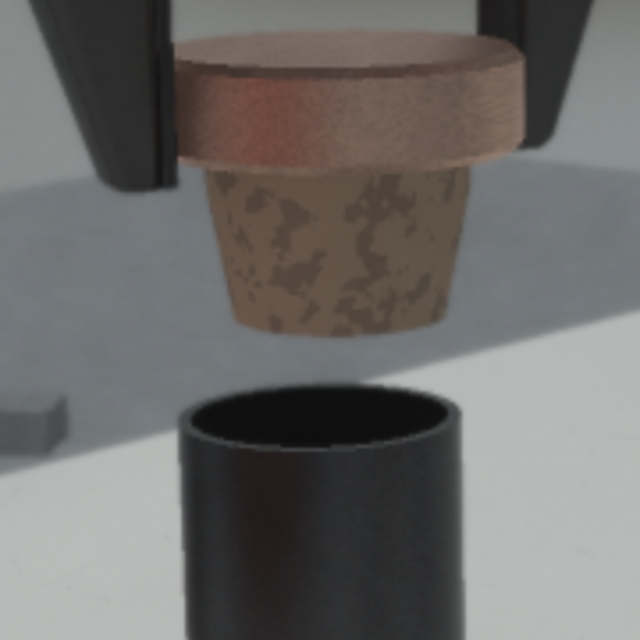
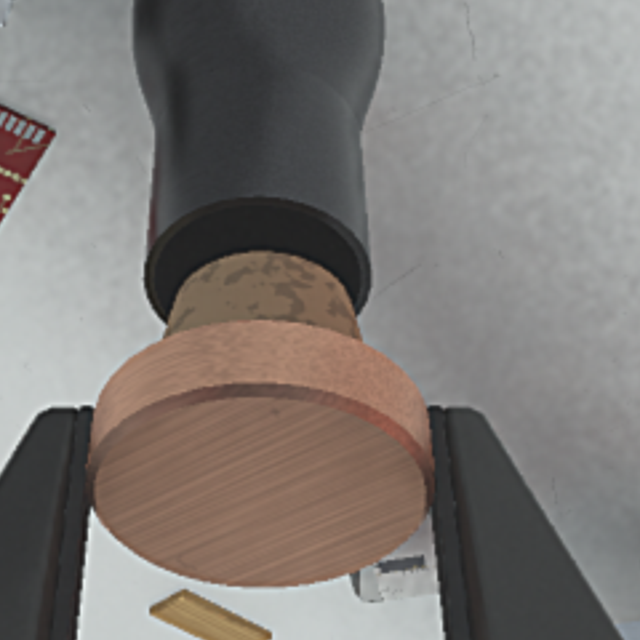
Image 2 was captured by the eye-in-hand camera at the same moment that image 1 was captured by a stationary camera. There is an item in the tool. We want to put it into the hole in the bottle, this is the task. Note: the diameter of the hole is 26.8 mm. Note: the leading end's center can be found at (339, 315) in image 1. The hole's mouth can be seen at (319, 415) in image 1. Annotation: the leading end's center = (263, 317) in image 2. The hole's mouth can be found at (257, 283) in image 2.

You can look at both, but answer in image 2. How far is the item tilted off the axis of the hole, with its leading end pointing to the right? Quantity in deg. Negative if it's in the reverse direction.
1
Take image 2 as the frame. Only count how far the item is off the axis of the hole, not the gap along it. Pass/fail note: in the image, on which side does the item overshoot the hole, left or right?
Right
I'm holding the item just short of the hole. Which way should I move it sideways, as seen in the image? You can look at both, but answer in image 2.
Left.
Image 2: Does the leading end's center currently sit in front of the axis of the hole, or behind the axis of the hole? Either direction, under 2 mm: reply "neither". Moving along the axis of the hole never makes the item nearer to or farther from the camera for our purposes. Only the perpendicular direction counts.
In front
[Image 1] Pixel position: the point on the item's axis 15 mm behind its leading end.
(337, 166)
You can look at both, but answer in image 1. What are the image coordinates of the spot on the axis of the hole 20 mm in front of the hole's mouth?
(314, 223)
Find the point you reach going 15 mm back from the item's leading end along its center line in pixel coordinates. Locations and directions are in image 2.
(261, 415)
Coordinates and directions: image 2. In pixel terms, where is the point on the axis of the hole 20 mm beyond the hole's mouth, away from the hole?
(257, 403)
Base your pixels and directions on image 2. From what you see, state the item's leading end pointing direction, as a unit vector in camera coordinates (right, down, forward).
[0.01, -0.77, 0.64]
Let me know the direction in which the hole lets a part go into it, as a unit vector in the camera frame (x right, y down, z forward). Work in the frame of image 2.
[0.00, -0.77, 0.64]
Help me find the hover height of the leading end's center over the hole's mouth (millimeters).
11.6
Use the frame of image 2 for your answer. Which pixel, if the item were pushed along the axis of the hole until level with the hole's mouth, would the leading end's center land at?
(262, 249)
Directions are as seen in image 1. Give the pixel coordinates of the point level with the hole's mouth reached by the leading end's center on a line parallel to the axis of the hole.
(342, 427)
